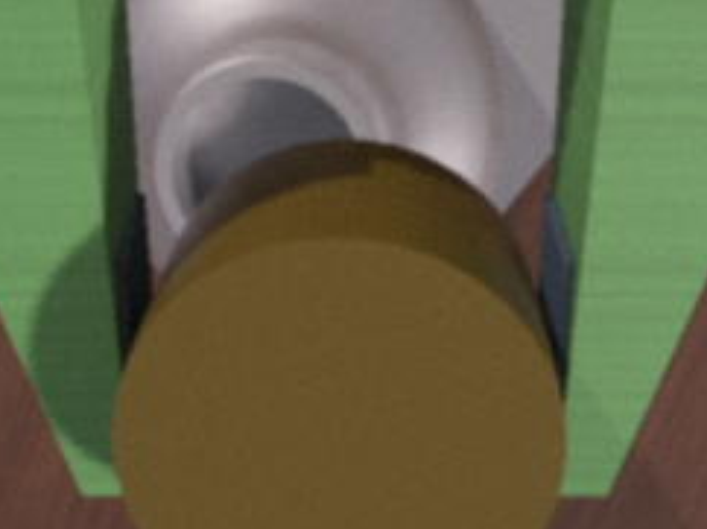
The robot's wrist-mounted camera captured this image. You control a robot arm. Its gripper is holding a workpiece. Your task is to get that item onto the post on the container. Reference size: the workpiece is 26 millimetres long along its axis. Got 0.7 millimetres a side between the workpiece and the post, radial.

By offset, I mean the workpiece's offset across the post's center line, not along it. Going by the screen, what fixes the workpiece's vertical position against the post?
Bring it higher

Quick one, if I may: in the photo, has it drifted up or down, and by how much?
Down, 3.7 mm

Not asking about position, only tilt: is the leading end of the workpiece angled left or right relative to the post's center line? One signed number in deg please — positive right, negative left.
-2

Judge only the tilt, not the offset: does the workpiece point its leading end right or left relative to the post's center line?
Left

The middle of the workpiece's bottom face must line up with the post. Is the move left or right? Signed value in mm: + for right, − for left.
-12.7

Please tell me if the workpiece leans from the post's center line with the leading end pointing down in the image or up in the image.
Up

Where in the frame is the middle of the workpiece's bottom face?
(347, 320)

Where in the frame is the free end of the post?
(266, 174)

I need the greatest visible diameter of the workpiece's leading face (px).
372

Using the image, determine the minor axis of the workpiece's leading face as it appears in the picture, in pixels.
343

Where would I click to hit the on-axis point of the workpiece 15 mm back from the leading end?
(342, 389)

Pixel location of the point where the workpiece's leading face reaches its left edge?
(161, 319)

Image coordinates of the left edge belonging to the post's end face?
(155, 173)

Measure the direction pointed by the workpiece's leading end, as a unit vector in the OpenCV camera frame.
[0.03, -0.43, 0.90]

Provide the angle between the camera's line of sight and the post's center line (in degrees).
14

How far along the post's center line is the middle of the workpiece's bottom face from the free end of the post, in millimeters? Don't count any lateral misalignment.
Hard to tell from nearly end-on: about 30 to 49 mm. A look from the side would settle it.

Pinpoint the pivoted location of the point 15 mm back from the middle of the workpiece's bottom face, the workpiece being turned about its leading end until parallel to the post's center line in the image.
(335, 376)

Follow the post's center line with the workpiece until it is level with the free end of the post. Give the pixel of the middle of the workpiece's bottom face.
(370, 206)
